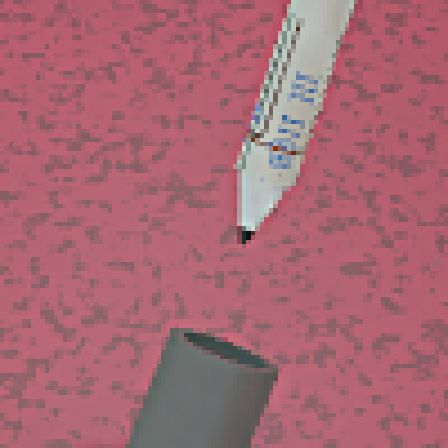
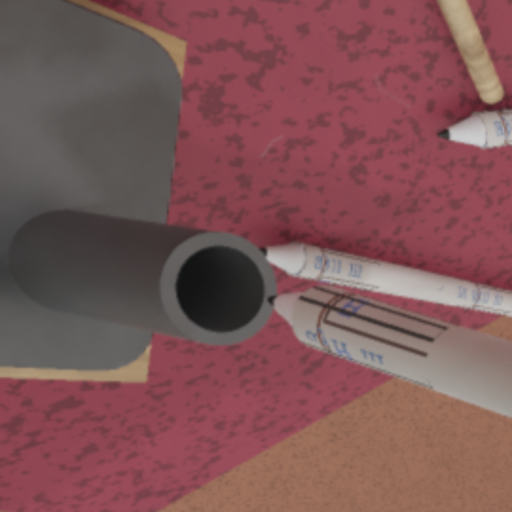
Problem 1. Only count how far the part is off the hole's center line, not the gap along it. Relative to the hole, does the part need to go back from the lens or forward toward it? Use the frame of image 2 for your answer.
Back from the lens, 4.7 mm.
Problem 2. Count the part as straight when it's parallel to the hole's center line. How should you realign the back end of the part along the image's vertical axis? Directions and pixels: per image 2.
Tilt it up
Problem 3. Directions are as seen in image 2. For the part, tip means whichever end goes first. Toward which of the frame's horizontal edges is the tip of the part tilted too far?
Toward the top edge
